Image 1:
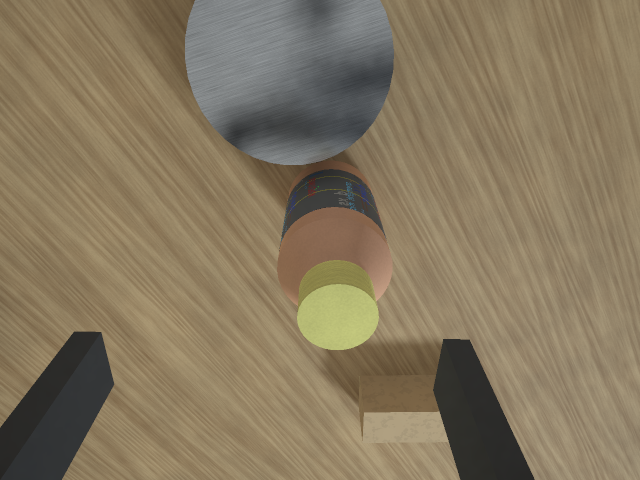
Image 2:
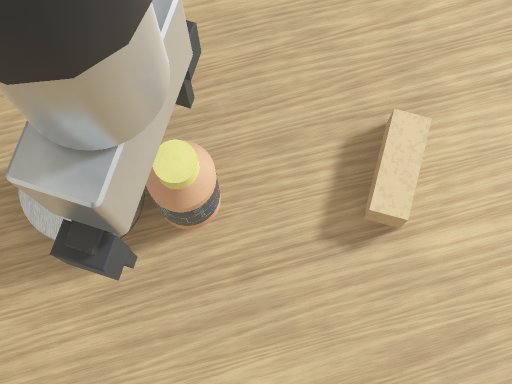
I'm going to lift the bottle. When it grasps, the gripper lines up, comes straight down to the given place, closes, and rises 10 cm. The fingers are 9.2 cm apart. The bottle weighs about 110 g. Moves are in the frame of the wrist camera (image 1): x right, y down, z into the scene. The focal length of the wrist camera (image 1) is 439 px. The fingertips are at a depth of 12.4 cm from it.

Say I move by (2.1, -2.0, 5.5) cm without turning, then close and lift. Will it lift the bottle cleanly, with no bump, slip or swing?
Yes.

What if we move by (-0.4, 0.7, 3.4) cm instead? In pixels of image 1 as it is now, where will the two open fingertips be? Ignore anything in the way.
(144, 350) and (401, 356)

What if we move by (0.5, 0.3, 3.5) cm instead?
(171, 338) and (425, 343)
